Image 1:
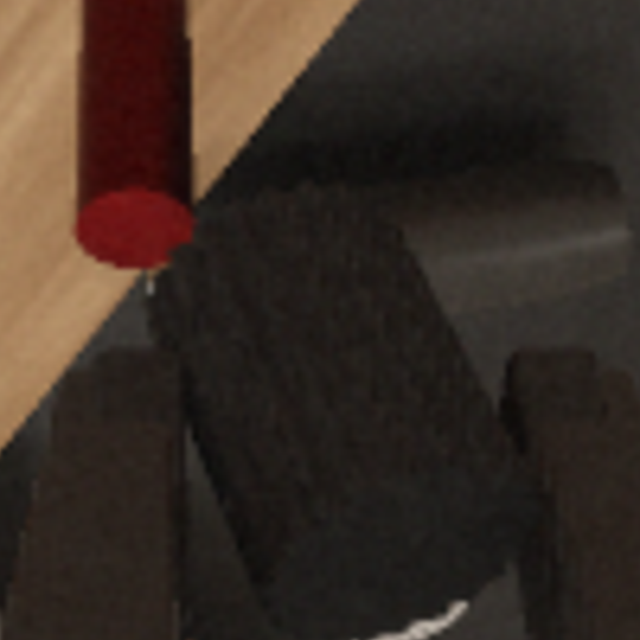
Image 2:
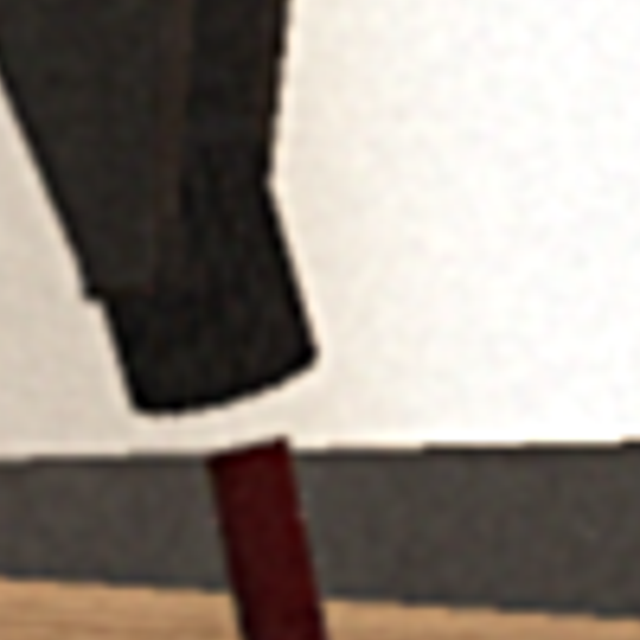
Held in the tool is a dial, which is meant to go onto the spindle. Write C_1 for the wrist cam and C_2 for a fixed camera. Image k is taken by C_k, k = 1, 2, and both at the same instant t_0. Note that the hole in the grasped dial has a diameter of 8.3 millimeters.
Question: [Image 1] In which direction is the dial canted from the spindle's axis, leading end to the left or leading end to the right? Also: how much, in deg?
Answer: left, 17 degrees
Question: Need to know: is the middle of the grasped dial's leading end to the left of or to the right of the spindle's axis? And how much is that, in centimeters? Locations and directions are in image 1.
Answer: right, 0.88 cm
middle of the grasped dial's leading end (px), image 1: (272, 276)
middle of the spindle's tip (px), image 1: (135, 230)
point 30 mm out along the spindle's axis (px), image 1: (136, 627)
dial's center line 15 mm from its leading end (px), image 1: (358, 461)
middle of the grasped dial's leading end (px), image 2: (226, 382)
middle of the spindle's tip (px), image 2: (245, 443)
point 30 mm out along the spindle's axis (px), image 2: (181, 119)
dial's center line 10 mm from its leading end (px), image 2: (195, 275)
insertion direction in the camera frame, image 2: [0.21, 0.97, -0.09]
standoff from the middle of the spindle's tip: 0.55 cm
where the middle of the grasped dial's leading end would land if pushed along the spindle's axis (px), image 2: (238, 443)
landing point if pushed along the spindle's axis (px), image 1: (269, 212)
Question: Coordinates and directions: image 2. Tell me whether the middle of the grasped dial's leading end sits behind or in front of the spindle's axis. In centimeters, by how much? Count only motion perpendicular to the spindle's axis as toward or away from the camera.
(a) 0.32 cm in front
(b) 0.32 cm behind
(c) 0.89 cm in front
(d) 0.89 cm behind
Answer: c
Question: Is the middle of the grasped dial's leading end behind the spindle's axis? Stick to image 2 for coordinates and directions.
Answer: no
